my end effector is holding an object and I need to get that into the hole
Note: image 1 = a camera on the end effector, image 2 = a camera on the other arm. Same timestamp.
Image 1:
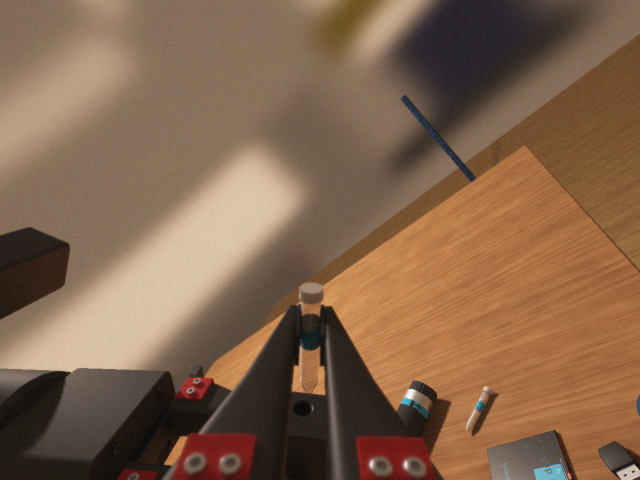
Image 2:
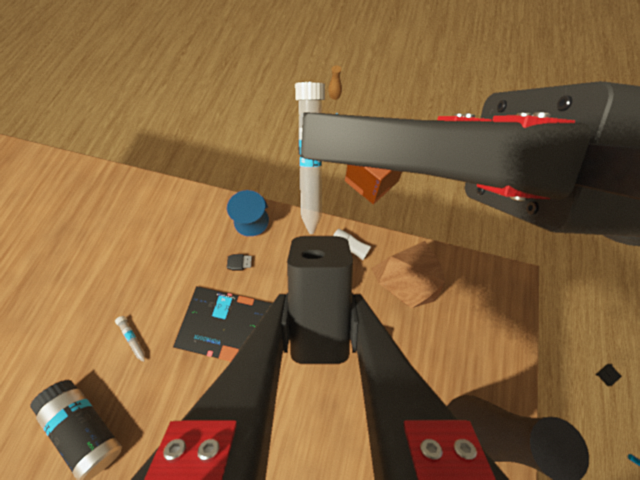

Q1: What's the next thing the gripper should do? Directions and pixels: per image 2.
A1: Move the object 2.7 mm closer to the camera. Then guide it straight in.
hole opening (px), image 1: (302, 408)
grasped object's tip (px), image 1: (308, 394)
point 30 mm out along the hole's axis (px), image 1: (303, 355)
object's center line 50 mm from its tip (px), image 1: (311, 299)
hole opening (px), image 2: (312, 254)
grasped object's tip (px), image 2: (311, 233)
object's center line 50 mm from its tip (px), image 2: (310, 100)
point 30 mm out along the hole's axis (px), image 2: (312, 181)
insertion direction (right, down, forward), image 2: [0.00, 0.94, 0.35]
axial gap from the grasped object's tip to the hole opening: 8.3 mm
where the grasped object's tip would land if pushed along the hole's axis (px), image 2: (311, 251)
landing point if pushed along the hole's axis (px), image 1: (308, 407)
